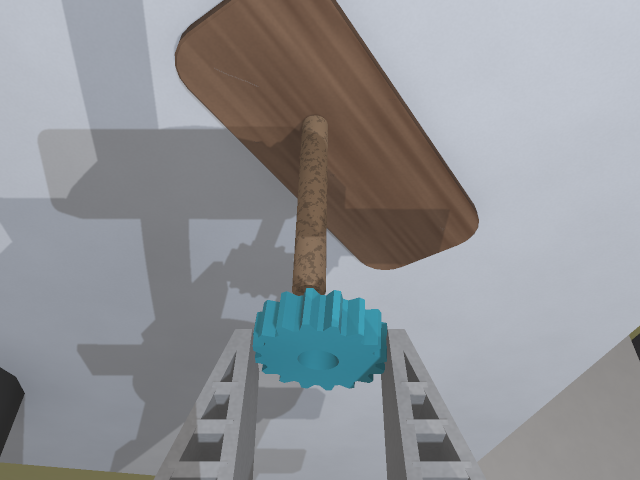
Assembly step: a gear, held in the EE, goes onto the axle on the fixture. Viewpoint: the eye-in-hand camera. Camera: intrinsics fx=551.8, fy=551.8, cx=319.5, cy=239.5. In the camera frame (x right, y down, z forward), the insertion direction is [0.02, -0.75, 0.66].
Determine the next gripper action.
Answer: Tilt the gear's rear end 3.6 deg right, pivoting on its leading end. Shift the gear 3 mm left. Then slide it straight on.
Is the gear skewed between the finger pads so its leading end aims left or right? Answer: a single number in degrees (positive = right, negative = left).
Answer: 4.6
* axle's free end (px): (308, 293)
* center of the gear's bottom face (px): (321, 325)
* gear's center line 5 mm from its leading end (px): (319, 347)
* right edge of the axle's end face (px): (322, 293)
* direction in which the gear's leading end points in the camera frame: [0.08, -0.77, 0.64]
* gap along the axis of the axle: 8 mm
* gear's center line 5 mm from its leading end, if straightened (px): (320, 347)
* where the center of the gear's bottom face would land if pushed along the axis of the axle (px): (321, 293)
